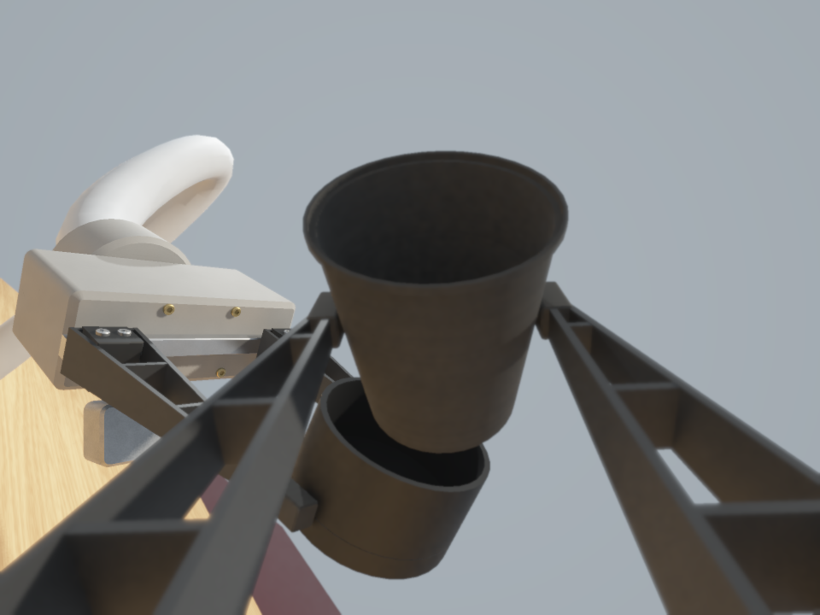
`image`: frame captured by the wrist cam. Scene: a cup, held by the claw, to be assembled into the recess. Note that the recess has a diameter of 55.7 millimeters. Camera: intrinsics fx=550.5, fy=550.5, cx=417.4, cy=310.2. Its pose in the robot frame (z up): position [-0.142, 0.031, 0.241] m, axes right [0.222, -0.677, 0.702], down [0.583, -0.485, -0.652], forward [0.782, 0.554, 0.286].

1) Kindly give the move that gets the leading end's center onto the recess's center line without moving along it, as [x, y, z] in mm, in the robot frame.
[6.0, 10.0, 5.0]
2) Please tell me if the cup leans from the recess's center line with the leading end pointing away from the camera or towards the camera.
Away
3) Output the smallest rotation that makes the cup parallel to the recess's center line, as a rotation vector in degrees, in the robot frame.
[2, 35, 2]
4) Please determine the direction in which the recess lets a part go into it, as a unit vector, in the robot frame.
[0.64, 0.00, -0.77]
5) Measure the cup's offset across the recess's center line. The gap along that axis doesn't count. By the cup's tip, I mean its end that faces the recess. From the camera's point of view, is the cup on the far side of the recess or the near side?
The near side
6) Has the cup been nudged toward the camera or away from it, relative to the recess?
Toward it
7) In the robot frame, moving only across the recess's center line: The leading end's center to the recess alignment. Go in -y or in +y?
+y
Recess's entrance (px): (407, 427)
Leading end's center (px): (441, 392)
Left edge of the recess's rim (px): (332, 389)
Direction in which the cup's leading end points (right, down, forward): [0.06, 0.76, 0.65]
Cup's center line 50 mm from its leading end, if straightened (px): (518, 237)
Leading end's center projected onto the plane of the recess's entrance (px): (412, 450)
